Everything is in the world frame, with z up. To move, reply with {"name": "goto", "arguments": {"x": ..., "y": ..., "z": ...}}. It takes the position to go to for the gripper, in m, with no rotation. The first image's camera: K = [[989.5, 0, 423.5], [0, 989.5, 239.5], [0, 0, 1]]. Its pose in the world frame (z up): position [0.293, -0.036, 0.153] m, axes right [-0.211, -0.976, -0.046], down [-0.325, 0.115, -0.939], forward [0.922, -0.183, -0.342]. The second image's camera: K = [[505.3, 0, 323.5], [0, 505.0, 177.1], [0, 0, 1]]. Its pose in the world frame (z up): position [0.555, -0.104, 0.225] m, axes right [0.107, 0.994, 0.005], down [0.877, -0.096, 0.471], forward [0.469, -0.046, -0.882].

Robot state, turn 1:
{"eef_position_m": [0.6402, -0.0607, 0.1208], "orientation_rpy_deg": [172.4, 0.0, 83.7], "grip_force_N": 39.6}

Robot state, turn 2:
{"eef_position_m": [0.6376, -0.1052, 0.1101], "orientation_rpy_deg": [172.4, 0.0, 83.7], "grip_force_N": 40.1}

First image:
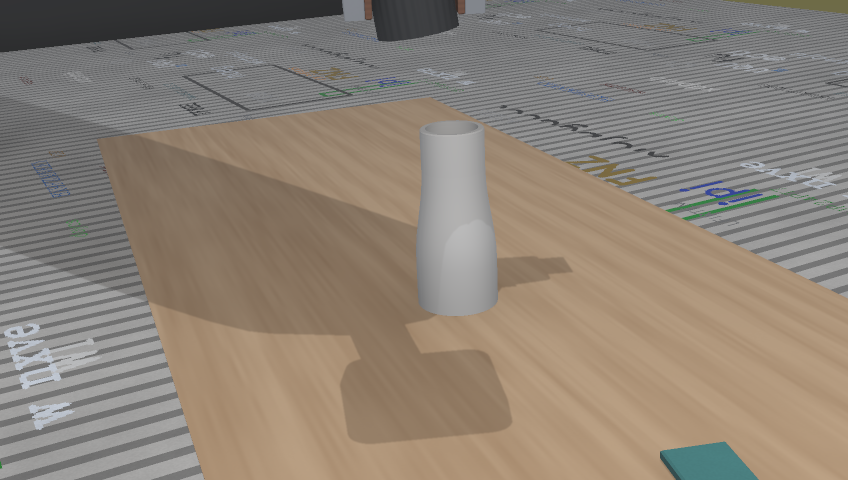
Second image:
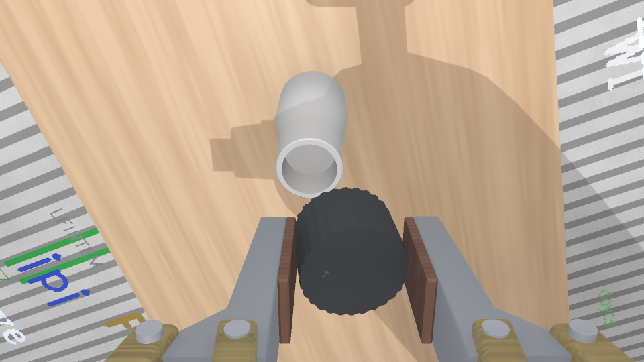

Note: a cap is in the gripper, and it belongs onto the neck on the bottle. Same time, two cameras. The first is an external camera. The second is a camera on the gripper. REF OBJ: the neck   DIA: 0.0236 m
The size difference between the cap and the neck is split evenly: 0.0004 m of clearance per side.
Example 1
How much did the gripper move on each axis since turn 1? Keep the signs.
[-0.0026, -0.0445, -0.0107]
